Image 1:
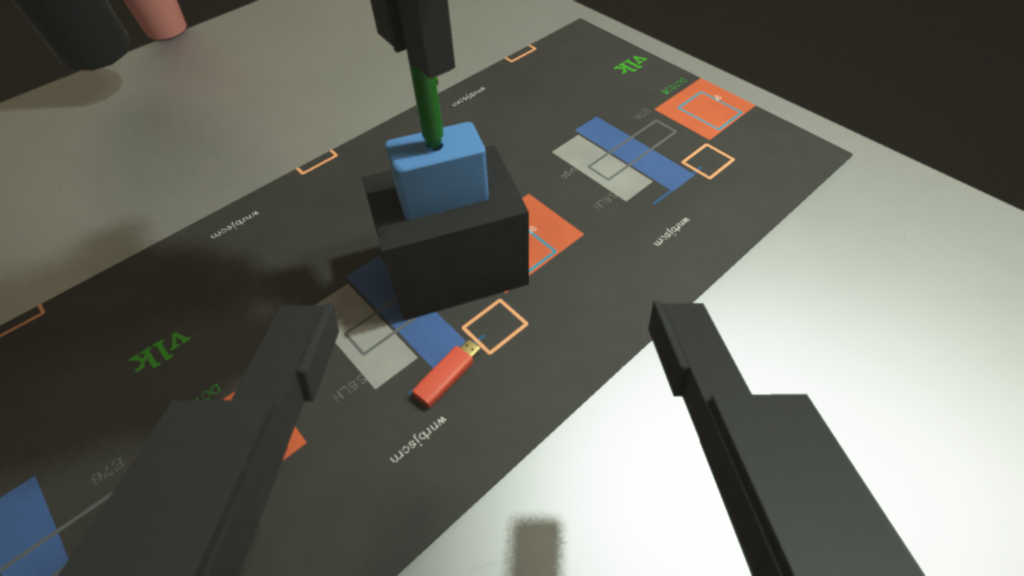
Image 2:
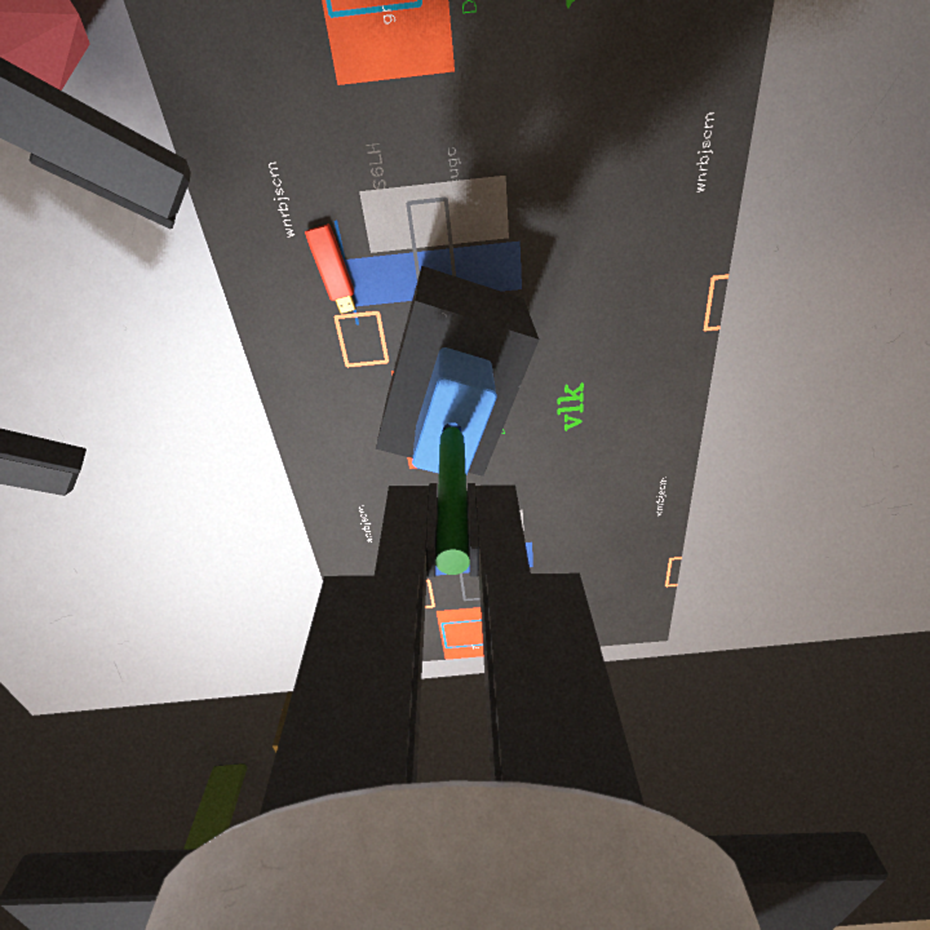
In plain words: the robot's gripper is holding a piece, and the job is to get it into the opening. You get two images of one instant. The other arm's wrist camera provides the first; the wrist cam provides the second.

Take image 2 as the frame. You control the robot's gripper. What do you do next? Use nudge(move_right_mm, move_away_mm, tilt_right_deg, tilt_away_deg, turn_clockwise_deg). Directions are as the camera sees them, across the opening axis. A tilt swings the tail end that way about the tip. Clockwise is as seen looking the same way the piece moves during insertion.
nudge(0.0, 0.0, 0, 0, 0)
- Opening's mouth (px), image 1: [434, 145]
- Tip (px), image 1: [434, 145]
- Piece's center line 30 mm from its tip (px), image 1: [424, 82]
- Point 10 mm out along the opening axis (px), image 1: [431, 126]
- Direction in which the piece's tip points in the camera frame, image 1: [0.02, 0.60, 0.80]
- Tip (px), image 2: [452, 431]
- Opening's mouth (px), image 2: [452, 431]
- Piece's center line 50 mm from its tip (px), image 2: [452, 516]
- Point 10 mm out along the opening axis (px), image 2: [452, 445]
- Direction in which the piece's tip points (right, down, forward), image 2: [-0.03, -0.55, 0.83]
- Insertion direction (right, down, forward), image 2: [-0.03, -0.55, 0.83]
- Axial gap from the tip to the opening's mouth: 0.2 mm
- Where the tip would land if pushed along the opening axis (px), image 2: [452, 431]
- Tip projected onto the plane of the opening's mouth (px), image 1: [434, 145]
